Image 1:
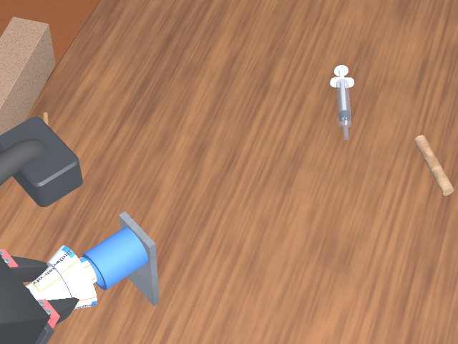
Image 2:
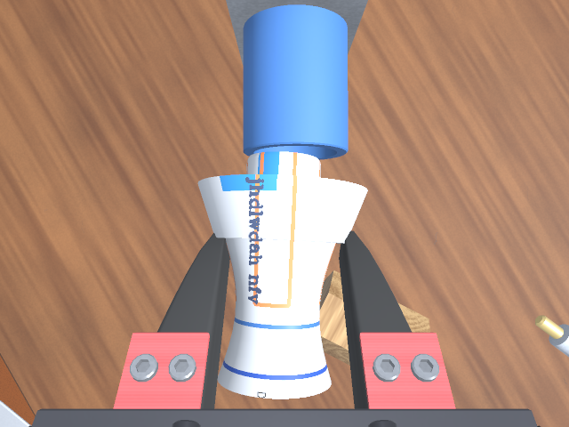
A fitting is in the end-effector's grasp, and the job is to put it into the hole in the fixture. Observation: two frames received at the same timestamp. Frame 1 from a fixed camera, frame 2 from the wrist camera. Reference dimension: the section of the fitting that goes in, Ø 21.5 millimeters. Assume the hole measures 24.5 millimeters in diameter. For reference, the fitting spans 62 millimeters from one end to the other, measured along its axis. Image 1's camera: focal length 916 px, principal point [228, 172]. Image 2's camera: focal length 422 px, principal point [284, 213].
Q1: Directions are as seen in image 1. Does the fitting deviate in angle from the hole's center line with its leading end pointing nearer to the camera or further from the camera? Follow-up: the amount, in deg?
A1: Further, 1°
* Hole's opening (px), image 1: [94, 272]
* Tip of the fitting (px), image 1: [89, 269]
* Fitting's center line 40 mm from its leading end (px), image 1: [39, 297]
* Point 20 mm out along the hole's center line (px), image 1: [70, 287]
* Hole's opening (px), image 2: [295, 153]
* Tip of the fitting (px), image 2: [284, 159]
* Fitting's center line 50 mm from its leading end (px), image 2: [276, 333]
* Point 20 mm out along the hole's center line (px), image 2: [295, 221]
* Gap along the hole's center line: 2.0 mm
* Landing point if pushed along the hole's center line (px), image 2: [284, 152]
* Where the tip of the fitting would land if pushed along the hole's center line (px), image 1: [91, 268]
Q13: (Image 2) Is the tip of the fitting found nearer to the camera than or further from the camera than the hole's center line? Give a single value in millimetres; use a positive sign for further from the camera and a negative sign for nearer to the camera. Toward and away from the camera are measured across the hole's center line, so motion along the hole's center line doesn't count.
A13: -1.2
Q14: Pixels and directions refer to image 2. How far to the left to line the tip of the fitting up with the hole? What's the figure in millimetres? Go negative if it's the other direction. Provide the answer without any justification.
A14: -3.3
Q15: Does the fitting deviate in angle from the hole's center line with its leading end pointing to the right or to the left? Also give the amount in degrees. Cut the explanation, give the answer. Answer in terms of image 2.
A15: Right, 2°
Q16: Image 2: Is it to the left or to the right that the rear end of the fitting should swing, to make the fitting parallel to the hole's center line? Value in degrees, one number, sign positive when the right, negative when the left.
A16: 2
